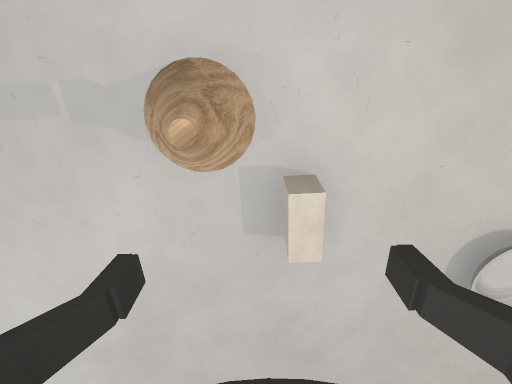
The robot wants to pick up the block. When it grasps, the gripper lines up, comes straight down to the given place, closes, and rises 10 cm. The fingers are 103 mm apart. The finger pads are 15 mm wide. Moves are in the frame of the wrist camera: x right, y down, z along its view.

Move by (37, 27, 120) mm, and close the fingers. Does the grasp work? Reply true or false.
false

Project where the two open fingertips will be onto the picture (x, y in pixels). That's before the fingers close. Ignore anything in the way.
(243, 258) and (360, 254)

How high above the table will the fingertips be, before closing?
13 mm

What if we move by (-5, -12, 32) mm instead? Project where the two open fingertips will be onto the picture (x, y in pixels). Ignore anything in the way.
(158, 228) and (347, 221)

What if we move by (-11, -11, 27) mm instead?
(144, 231) and (340, 224)

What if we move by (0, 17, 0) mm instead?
(142, 309) and (387, 301)

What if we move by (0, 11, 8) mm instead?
(150, 286) and (377, 279)
